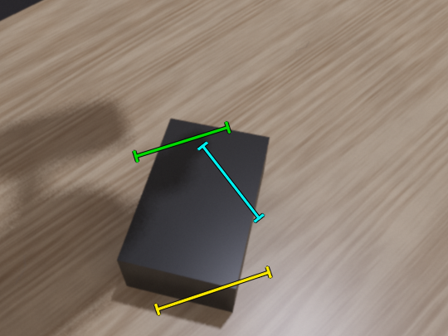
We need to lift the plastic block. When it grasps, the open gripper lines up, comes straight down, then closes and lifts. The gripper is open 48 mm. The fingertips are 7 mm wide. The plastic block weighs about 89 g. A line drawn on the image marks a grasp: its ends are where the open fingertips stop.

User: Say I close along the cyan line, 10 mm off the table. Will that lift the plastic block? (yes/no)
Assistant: no
